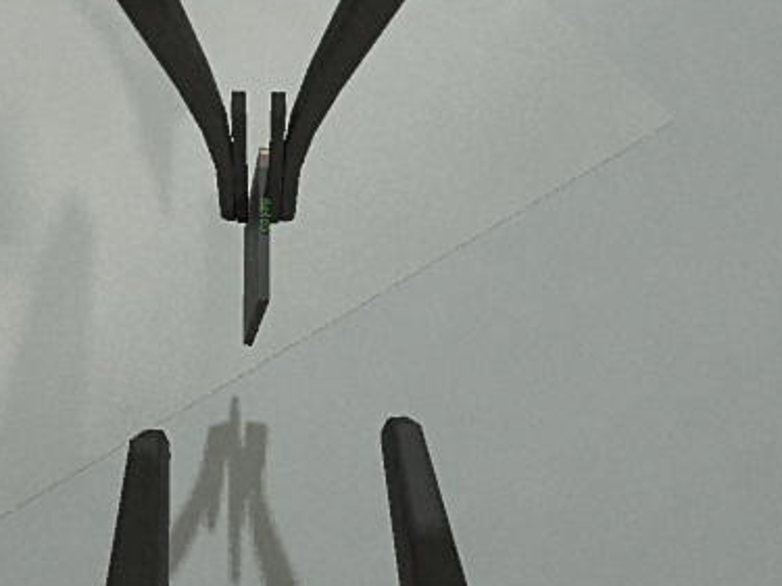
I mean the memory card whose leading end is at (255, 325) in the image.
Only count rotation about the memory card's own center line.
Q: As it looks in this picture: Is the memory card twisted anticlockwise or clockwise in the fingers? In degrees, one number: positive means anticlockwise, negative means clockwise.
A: -8
